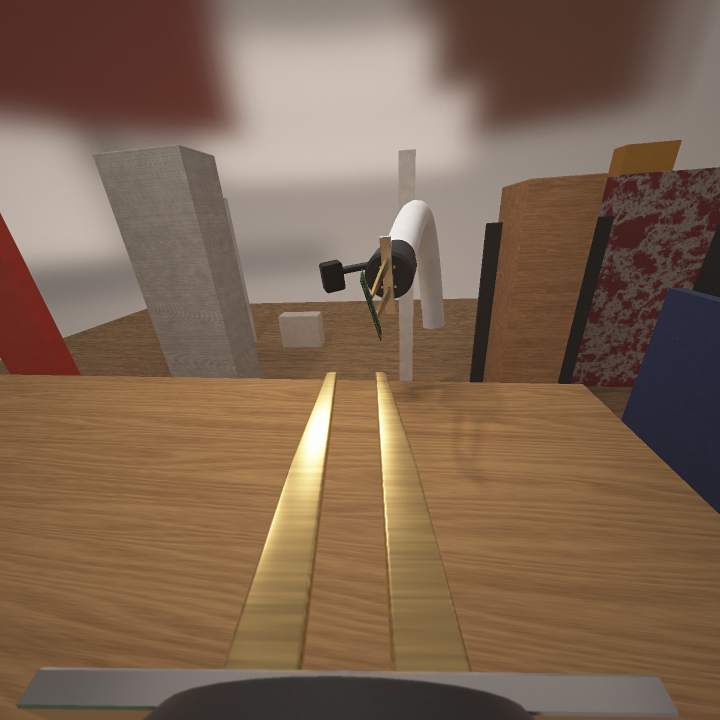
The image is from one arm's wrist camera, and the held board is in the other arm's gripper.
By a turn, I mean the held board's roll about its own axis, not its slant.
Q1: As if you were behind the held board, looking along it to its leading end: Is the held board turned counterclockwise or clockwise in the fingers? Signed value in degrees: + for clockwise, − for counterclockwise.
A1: 11.6
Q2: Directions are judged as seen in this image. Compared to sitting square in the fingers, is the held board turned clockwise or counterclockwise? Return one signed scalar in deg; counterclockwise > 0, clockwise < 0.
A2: 11.6
